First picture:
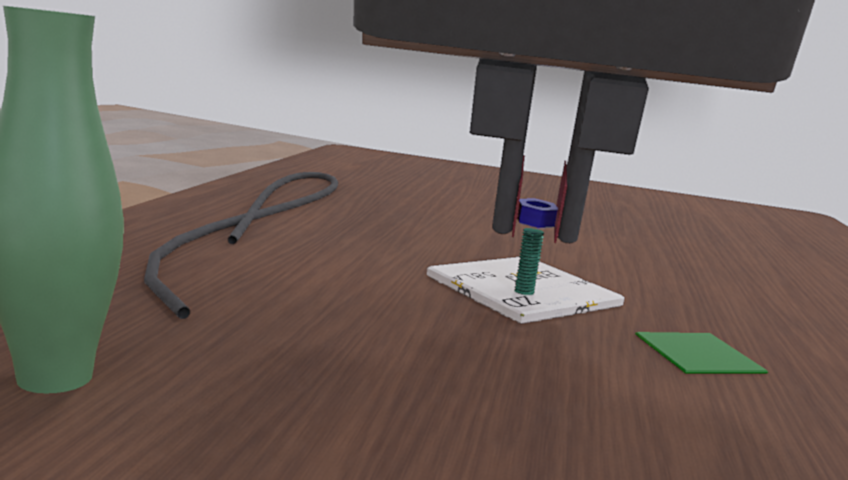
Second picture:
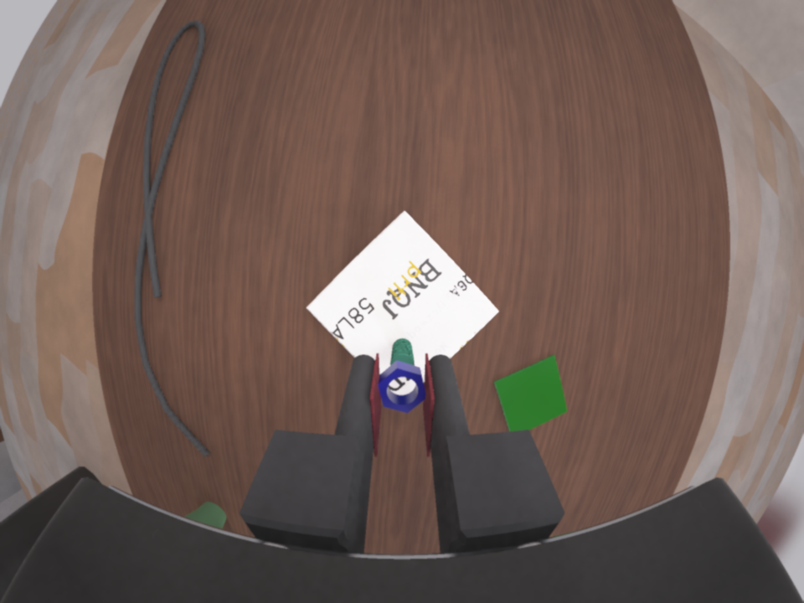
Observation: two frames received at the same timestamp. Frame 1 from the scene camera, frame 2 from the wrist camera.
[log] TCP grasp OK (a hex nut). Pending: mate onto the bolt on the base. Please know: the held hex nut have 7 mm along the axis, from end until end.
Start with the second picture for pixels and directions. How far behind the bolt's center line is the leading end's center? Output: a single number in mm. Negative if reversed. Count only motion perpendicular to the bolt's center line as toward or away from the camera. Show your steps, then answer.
The second picture: leading end at (401, 382), bolt at (402, 365)
The first picture: leading end at (534, 222), bolt at (533, 230)
Let g be the gap along the axis, d the offset away from the second picture's camera, and s the offset to the right in the second picture
s ≈ -0.2 mm
In the second picture it looks 5.1 mm out along the axis: 0.3 g + 0.96 d = 5.1
In the first picture it looks 2.8 mm out along the axis: 0.98 g - 0.22 d + 0.01 s = 2.8
Solving: g = 3.8 mm, d = 4.1 mm
Answer: 4.1
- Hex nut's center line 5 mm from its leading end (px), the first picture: (537, 209)
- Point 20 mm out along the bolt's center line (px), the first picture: (542, 175)
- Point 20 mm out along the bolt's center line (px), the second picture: (402, 388)
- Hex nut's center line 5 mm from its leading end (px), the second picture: (402, 388)
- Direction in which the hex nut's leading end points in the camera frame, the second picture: [-0.04, -0.14, 0.99]
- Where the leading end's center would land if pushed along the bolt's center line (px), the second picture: (401, 377)
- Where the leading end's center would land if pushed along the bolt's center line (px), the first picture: (533, 233)
